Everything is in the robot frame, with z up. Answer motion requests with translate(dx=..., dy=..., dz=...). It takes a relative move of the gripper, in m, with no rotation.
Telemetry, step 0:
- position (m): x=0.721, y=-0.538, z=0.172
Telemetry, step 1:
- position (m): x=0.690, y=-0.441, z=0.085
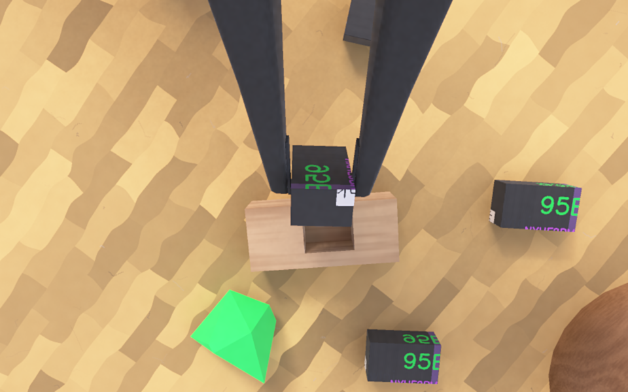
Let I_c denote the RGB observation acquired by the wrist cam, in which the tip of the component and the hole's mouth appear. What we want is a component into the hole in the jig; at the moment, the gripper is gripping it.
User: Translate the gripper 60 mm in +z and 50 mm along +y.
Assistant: translate(dx=0.000, dy=0.050, dz=0.060)
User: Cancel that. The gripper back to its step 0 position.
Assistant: translate(dx=0.031, dy=-0.097, dz=0.087)
